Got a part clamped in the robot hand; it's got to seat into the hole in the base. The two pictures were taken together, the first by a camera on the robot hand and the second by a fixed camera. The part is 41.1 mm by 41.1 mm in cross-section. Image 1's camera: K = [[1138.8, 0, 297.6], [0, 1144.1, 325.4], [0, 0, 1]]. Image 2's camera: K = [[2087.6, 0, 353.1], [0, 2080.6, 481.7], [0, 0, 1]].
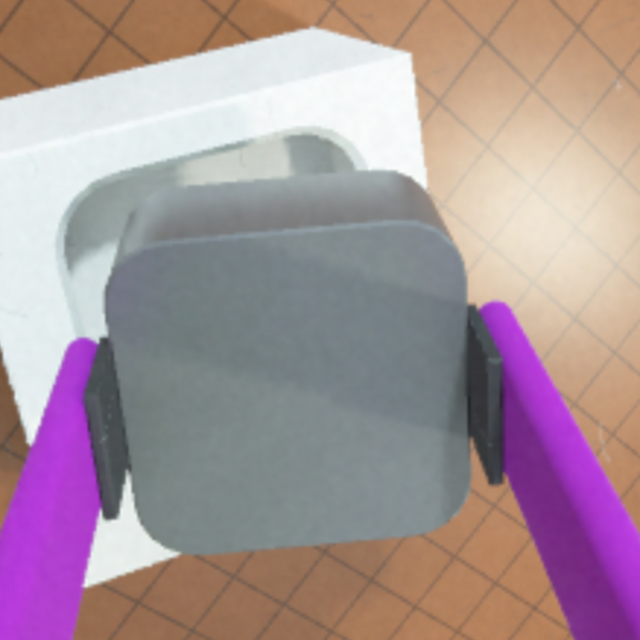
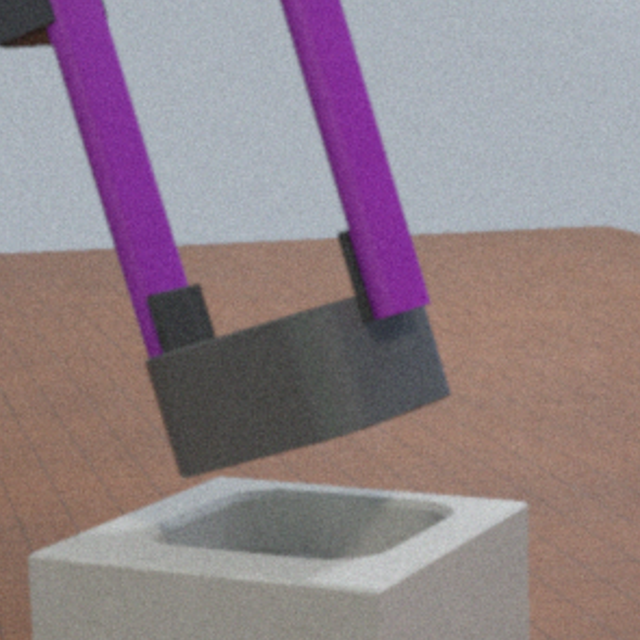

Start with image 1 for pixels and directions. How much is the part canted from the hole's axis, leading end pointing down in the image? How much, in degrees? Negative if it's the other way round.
-3
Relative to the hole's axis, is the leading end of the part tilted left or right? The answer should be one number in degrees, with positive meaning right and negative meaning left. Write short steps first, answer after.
Leading end at (288, 325)
20 mm back along its center line: (294, 391)
If it were straight, that would be at (343, 380)
The difference has a component of 47.2 px left
At about 7.96 px/mm, that's 47.2 / 7.96 = 5.9 mm
Its tail end leans asin(5.9 / 20) = 17° that way, so its leading end points right
Final answer: 17
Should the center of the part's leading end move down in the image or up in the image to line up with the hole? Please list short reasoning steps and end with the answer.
Leading end at (288, 325), hole at (237, 306)
Gap along the axis ≈ 15.6 mm
Pushed straight in, it lands at (253, 290)
Its miss has a component of 13.4 px up in the image
Scale that way ≈ 6.49 px/mm
Offset = 13.4 / 6.49 = 2.1 mm
Final answer: Down
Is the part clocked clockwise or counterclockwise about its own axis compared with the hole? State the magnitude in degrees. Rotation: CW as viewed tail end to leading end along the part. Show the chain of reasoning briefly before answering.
Across its leading end, its midline runs from (139, 338) to (437, 312)
Matched to the hole, that would run from (141, 350) to (436, 300)
So it's rolled about 5° clockwise
Final answer: Clockwise, 5°
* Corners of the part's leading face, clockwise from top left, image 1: (118, 194), (432, 166), (441, 443), (158, 469)
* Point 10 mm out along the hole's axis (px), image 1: (258, 328)
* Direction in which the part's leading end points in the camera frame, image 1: [-0.04, -0.39, 0.92]
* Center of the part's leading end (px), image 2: (317, 436)
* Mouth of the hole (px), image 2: (301, 521)
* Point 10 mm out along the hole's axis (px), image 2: (300, 468)
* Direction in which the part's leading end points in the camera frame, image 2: [0.29, 0.96, 0.07]
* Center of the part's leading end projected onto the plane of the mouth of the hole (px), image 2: (319, 521)
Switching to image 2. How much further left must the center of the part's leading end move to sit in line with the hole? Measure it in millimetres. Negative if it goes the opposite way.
3.2
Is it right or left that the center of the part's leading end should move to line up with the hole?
Left
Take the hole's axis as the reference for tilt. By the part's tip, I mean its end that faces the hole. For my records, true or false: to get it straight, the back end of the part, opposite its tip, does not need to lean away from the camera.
True
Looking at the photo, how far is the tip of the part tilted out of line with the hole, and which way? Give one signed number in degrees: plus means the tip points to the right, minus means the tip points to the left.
15°
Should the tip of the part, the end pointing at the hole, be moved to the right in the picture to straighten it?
No
